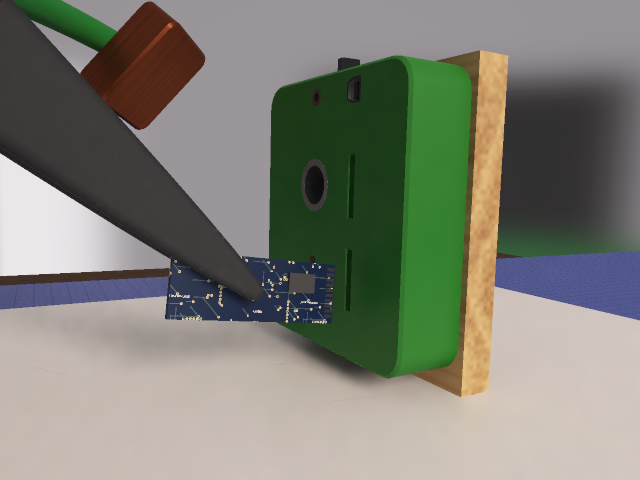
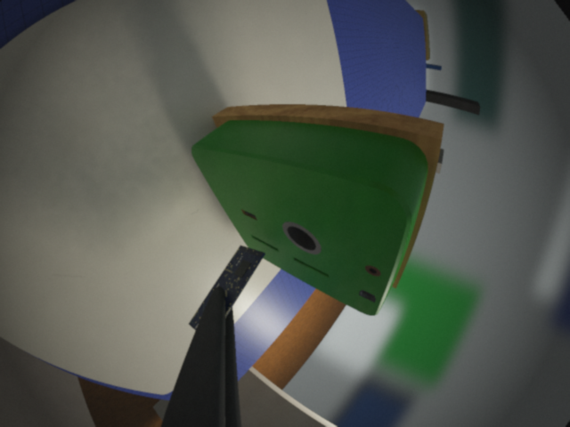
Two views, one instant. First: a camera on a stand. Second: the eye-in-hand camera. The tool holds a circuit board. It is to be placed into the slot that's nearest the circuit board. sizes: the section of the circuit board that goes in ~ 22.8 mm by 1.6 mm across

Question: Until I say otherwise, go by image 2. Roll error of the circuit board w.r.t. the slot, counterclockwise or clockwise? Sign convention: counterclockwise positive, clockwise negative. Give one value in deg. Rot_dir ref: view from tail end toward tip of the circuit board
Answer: 7

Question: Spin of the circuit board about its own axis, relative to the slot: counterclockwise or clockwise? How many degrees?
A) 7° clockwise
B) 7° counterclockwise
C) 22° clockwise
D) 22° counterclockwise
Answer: B

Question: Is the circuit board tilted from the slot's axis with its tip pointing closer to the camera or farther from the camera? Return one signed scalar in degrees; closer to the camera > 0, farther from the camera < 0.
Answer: -3

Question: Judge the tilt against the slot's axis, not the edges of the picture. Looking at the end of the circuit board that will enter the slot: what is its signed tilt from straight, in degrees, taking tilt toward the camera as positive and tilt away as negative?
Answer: -3°

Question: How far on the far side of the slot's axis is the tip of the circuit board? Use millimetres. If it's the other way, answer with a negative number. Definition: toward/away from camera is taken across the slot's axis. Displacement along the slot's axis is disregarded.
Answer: 4

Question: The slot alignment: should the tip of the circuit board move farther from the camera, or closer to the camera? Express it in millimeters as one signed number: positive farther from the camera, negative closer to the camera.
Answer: -4

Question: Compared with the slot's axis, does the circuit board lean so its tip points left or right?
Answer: Left
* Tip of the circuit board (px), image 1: (332, 294)
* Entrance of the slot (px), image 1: (347, 280)
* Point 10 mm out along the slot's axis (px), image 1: (326, 282)
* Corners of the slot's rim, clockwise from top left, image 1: (346, 249), (351, 250), (349, 311), (344, 309)
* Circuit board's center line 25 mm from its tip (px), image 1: (277, 290)
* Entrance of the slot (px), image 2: (264, 243)
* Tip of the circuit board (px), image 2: (252, 249)
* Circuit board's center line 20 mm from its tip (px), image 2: (236, 273)
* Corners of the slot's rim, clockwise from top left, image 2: (250, 234), (277, 248), (278, 251), (252, 237)
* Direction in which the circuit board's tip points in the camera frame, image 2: [0.48, -0.76, 0.45]
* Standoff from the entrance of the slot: 8 mm
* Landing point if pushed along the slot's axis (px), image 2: (259, 241)
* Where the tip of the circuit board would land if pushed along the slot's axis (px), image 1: (348, 292)
